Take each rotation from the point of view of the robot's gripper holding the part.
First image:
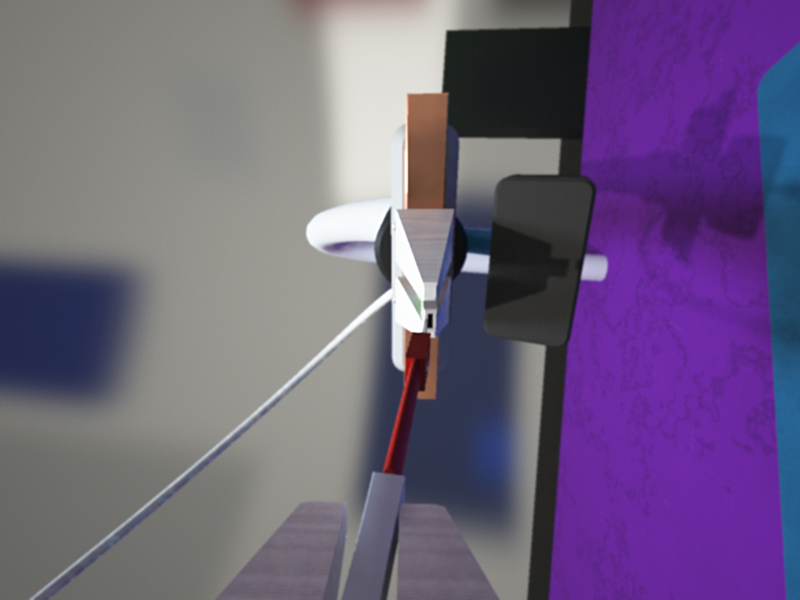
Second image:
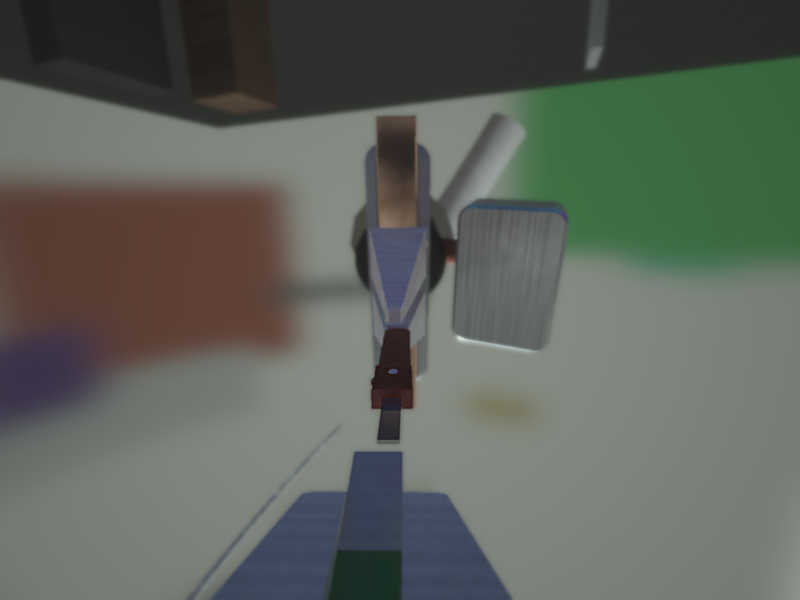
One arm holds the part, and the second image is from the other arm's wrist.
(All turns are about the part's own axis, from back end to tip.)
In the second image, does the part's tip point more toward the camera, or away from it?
Toward
